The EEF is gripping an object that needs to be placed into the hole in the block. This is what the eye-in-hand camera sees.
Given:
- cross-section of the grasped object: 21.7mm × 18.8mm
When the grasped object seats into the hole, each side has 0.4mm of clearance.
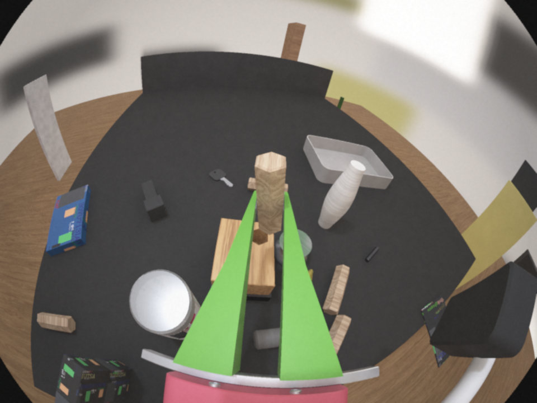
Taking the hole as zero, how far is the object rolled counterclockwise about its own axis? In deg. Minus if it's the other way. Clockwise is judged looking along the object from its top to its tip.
-4
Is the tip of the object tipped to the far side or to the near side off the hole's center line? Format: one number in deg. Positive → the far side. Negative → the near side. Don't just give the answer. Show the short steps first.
Tip at [270, 225]
50 mm back along its center line: [270, 181]
If it were straight, that would be at [283, 181]
The difference has a component of 2.5 px to the near side
At about 0.93 px/mm, that's 2.5 / 0.93 = 2.7 mm
Its top leans asin(2.7 / 50) = 3° that way, so its tip points to the far side
Answer: 3
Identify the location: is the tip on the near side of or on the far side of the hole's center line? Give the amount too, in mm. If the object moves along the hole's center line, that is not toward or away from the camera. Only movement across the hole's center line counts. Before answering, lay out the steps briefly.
Tip at [270, 225], hole at [259, 236]
Gap along the axis ≈ 44.7 mm
Pushed straight in, it lands at [262, 250]
Its miss has a component of 12.5 px to the near side
Scale that way ≈ 0.78 px/mm
Offset = 12.5 / 0.78 = 16.0 mm
Answer: 16.0 mm to the near side
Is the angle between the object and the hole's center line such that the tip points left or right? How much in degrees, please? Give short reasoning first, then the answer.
Tip at [270, 225]
50 mm back along its center line: [270, 181]
If it were straight, that would be at [283, 181]
The difference has a component of 12.3 px left
At about 1.48 px/mm, that's 12.3 / 1.48 = 8.3 mm
Its top leans asin(8.3 / 50) = 10° that way, so its tip points right
Answer: 10 degrees right
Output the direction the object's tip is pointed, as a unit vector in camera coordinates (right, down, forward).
[0.00, 0.68, 0.73]
